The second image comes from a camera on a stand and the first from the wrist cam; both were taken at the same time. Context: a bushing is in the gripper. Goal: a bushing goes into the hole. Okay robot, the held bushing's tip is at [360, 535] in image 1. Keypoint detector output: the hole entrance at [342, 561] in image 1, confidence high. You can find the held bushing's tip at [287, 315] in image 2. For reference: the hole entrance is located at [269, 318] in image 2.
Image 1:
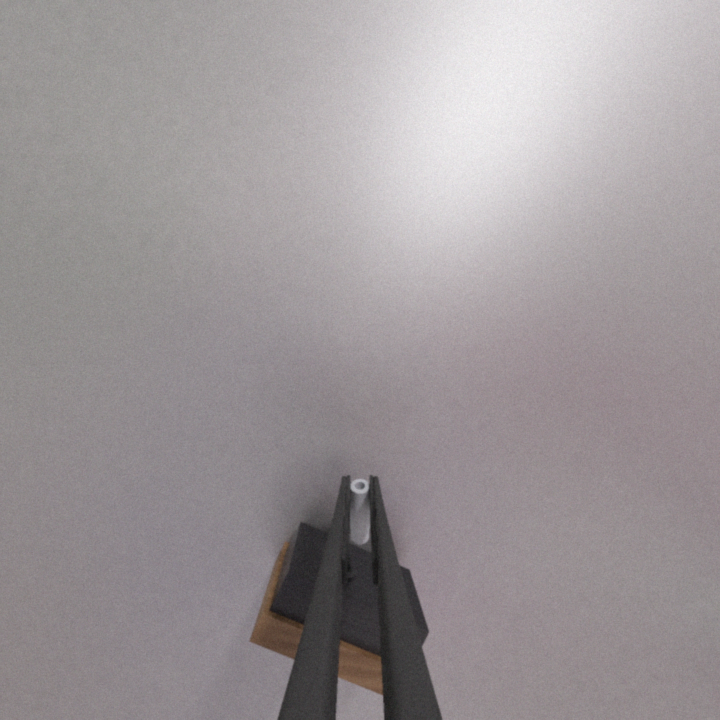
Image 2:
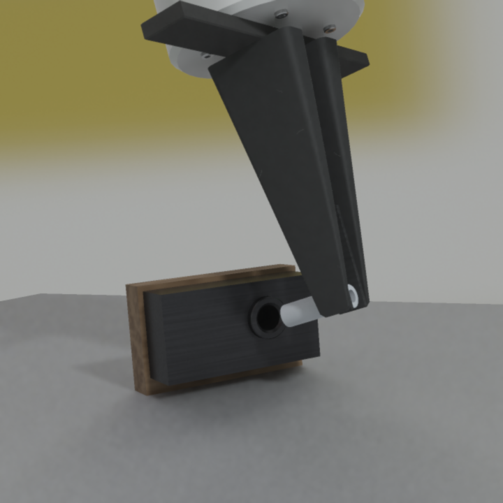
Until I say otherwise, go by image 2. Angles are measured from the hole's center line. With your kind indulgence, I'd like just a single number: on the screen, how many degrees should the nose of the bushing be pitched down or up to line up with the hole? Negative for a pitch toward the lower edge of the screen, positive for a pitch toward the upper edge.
+23°

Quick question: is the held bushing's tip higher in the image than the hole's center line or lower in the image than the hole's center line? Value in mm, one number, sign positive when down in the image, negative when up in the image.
-2

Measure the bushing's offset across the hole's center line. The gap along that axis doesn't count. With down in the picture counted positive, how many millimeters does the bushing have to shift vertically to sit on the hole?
2 mm

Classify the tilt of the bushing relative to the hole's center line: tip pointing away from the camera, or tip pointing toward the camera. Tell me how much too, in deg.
22 degrees toward

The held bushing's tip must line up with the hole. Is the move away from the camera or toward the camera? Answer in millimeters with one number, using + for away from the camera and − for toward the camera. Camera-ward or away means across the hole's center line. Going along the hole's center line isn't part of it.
+2

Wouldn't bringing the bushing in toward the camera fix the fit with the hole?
No
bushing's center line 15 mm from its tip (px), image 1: [360, 510]
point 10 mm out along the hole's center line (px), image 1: [351, 542]
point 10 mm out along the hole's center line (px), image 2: [282, 320]
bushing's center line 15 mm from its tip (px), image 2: [319, 305]
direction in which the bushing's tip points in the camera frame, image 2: [-0.78, 0.29, 0.56]
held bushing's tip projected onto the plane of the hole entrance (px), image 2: [266, 311]
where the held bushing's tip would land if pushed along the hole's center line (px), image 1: [344, 566]
